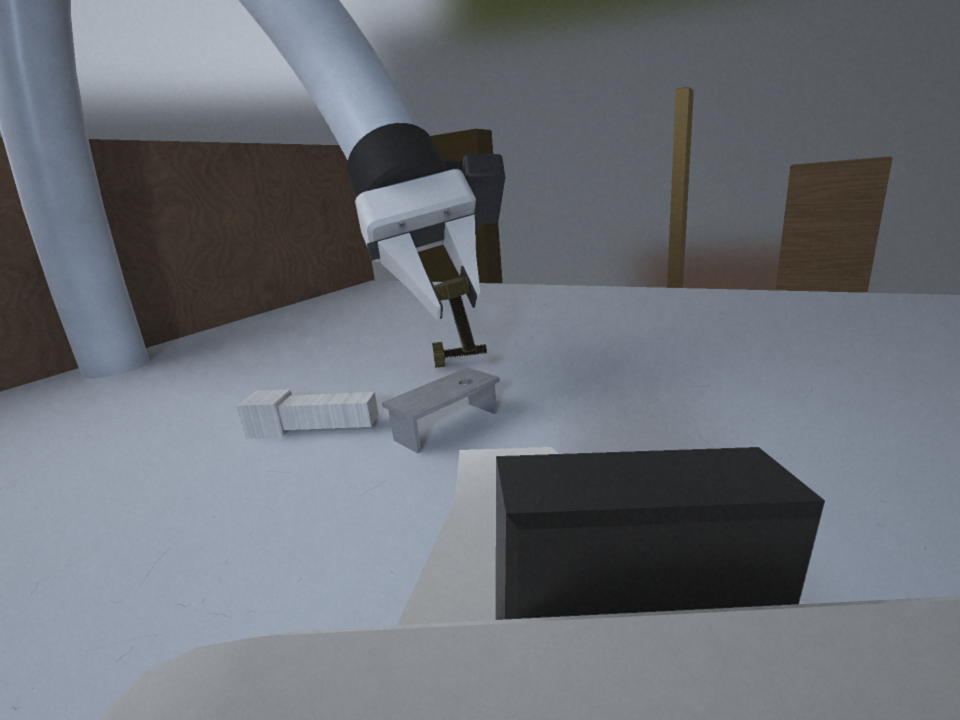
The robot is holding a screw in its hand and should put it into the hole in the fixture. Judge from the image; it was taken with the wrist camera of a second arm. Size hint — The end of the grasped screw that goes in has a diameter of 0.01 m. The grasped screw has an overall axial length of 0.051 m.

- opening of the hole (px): (465, 382)
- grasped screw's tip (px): (469, 349)
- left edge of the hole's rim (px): (458, 382)
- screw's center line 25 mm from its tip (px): (460, 317)
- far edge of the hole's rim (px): (465, 379)
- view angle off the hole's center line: 68°
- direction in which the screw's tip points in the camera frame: [0.26, 0.92, 0.29]
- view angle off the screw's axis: 75°
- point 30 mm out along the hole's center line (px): (461, 342)
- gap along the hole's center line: 20.3 mm
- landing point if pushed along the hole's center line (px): (472, 375)
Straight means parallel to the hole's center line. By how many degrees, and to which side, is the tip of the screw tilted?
10° to the right
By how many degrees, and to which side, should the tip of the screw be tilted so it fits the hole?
10° to the left
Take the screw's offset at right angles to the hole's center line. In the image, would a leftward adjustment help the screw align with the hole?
Yes
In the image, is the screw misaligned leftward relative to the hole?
No
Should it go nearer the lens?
Yes
